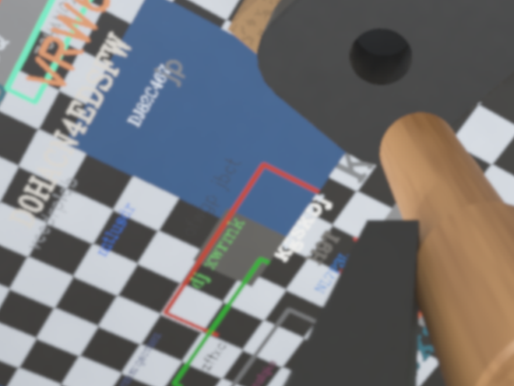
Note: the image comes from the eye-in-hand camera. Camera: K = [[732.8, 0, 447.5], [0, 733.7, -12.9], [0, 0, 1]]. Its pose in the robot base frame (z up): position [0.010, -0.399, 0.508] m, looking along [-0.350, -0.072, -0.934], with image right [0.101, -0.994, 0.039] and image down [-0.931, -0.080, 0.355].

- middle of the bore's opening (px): (380, 57)
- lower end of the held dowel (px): (418, 150)
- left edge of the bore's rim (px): (349, 55)
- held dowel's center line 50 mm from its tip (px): (510, 319)
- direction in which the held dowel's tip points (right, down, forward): [-0.23, -0.13, 0.97]
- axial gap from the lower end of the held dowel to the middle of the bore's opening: 36 mm
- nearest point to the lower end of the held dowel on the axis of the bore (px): (370, 153)
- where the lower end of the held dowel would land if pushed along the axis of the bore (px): (418, 54)

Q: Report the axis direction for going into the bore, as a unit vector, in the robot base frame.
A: [0.00, 0.00, -1.00]

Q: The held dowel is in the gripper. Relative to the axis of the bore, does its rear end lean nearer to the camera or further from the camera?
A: nearer

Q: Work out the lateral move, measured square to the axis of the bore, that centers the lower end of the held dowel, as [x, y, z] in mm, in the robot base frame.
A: [-1.2, 7.9, 0.0]

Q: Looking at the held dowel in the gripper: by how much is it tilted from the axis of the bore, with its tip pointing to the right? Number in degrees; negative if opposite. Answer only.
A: -10

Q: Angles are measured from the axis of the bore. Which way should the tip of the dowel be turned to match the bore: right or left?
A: Right

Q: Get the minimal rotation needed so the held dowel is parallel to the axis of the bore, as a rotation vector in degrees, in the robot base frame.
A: [-10, -14, 0]

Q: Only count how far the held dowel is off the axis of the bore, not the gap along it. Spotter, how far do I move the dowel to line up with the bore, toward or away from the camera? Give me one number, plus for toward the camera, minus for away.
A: -1 mm

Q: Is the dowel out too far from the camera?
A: No

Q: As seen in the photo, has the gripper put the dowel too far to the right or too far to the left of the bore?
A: It has put it too far to the right.

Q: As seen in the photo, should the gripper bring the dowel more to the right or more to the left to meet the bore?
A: It should bring it more to the left.

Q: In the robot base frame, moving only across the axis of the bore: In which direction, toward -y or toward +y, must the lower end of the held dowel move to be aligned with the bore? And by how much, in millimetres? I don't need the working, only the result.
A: +y, 8 mm
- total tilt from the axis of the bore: 17 deg
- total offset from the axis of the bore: 8 mm
